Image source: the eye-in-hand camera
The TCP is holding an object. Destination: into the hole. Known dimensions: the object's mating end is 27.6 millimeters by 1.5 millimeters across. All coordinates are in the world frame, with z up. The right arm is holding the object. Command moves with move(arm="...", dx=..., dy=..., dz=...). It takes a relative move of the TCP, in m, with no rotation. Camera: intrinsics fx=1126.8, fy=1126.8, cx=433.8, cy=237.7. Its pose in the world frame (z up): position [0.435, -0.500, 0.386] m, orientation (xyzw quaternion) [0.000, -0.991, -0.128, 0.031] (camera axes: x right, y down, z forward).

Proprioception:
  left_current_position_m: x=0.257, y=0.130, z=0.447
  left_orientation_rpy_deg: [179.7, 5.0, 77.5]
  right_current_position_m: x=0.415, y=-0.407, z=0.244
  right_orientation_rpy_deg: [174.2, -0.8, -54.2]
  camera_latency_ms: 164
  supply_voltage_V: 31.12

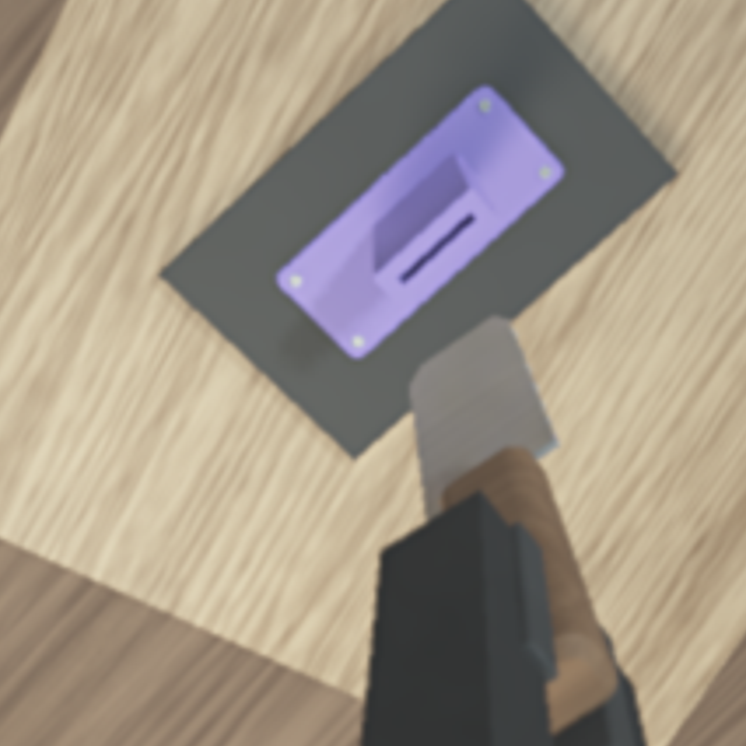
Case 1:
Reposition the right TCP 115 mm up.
move(arm="right", dx=0.000, dy=0.000, dz=0.115)
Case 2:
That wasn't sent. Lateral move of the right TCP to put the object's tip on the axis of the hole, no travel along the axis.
move(arm="right", dx=0.001, dy=-0.004, dz=0.000)
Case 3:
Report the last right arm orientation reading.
[174.2, -0.8, -54.2]
